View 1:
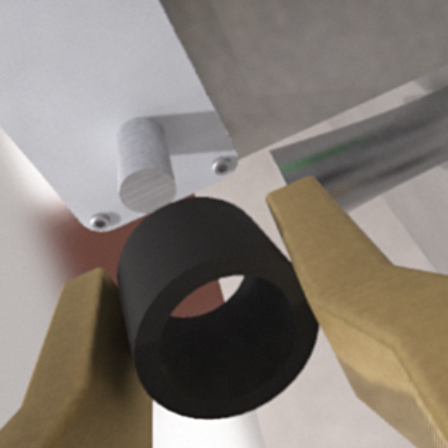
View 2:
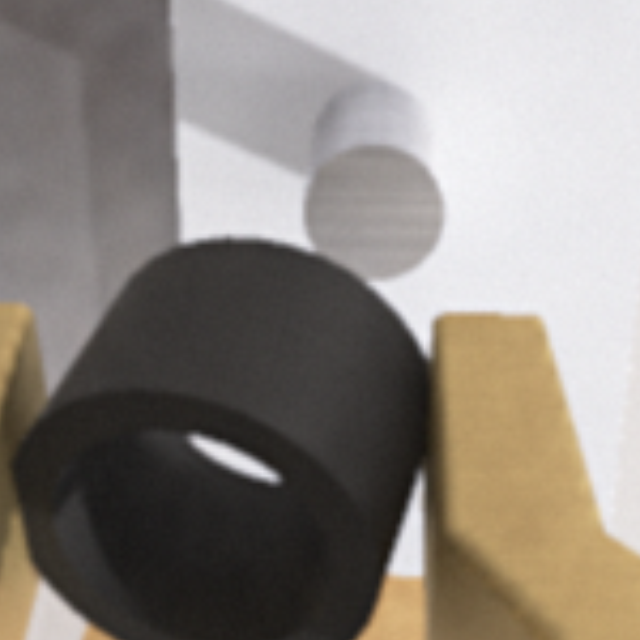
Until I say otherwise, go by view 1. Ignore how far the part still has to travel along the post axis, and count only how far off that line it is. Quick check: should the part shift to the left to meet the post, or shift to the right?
It should shift to the left.
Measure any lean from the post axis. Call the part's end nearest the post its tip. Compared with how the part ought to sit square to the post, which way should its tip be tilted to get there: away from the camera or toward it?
Toward it
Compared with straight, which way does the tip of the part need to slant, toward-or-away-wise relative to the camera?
Toward the camera
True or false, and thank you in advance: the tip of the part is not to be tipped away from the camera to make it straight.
True
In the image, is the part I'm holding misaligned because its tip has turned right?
No
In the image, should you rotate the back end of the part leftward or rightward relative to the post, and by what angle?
Leftward, 8.4°
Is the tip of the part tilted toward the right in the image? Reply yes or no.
no
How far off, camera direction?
6 mm too close to the camera.
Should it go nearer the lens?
No
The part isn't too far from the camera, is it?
No, it isn't.
